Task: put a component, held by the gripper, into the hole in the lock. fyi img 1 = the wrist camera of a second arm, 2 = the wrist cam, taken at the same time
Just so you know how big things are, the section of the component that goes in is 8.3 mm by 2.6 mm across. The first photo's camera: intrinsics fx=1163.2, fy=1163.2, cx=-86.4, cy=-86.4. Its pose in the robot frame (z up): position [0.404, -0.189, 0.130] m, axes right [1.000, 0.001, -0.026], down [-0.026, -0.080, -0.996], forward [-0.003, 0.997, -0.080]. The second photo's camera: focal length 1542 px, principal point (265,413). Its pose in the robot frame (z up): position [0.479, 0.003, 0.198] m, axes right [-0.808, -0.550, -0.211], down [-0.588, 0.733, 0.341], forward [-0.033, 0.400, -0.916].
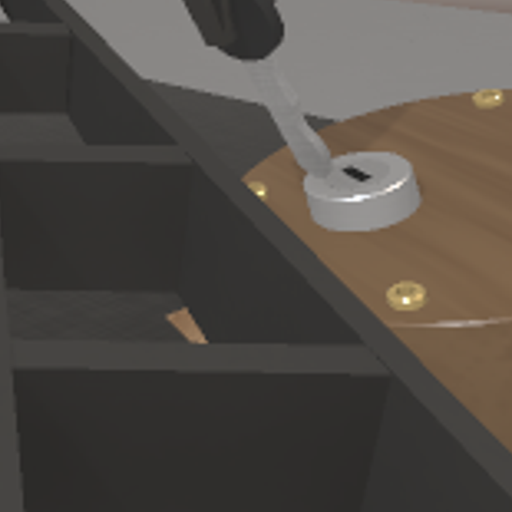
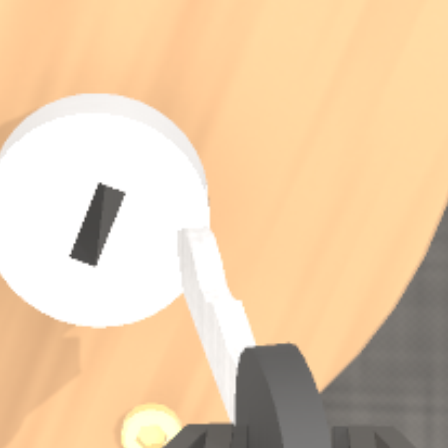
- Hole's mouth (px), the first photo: (356,174)
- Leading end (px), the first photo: (324,174)
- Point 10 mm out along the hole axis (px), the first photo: (344,132)
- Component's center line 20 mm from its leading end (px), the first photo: (280,96)
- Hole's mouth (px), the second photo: (97,225)
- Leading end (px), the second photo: (189,240)
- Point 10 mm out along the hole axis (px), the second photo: (92,261)
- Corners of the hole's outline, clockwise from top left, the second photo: (98,181), (126,192), (95,267), (68,257)
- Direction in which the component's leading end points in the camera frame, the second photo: [-0.22, -0.55, 0.80]
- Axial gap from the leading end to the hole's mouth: 4.5 mm
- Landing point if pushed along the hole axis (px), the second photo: (189,224)
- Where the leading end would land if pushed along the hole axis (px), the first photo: (329,193)
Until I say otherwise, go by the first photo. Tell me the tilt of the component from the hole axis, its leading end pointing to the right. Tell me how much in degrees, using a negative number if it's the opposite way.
11.9
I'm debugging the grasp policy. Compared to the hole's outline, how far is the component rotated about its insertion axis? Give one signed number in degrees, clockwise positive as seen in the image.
-23.1°
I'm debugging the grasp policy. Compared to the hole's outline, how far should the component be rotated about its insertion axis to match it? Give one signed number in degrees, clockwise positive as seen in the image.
23.1°
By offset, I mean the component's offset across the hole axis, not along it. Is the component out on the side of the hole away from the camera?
No
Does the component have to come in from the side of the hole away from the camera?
No
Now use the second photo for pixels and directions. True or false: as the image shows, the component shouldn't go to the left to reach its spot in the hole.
False
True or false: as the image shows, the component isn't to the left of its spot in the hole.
True
